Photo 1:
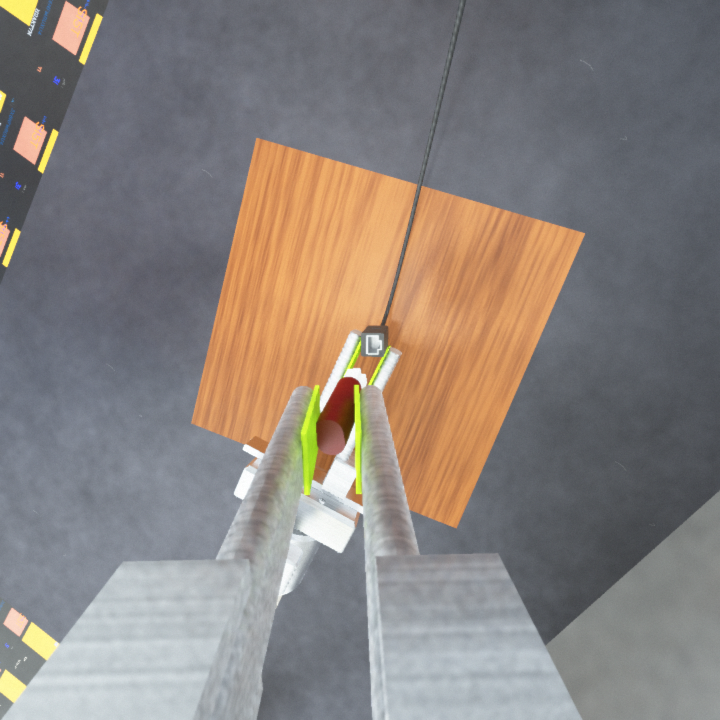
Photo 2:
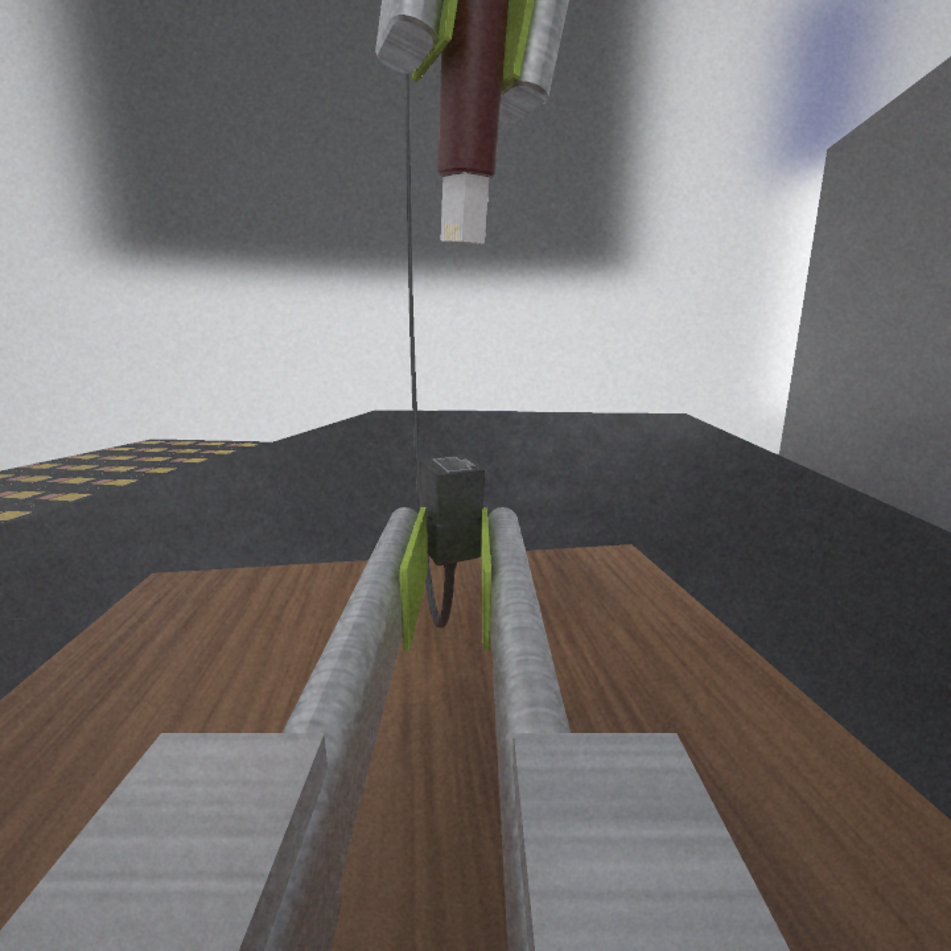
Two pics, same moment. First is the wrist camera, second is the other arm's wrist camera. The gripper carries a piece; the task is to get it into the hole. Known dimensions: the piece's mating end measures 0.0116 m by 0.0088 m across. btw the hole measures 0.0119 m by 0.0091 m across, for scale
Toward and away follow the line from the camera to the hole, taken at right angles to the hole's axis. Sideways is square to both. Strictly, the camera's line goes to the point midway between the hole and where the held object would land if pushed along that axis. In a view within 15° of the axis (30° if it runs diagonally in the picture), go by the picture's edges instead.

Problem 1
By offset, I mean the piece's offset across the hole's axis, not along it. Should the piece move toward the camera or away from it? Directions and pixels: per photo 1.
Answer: toward
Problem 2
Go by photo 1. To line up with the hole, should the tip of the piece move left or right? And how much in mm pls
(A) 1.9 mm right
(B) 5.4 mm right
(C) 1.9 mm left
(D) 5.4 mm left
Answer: C
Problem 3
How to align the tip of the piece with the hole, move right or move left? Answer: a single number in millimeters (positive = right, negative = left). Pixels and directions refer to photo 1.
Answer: -1.9
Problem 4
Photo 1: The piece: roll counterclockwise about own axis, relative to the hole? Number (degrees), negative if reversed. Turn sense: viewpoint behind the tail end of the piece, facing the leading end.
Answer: 7.2
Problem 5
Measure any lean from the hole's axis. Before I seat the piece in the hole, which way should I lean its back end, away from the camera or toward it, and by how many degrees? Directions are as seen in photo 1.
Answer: Toward the camera, by 5.6 degrees.
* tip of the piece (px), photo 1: [355, 378]
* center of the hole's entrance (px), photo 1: [372, 345]
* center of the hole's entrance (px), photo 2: [452, 464]
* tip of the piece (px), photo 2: [461, 242]
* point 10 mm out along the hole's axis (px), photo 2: [452, 433]
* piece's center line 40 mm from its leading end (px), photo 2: [472, 46]
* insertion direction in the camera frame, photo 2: [-0.03, 0.94, 0.33]
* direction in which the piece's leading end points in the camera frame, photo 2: [-0.07, 0.90, 0.43]
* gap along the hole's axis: 62.7 mm
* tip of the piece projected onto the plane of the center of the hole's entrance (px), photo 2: [456, 467]
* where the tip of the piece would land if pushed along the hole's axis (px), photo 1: [372, 350]
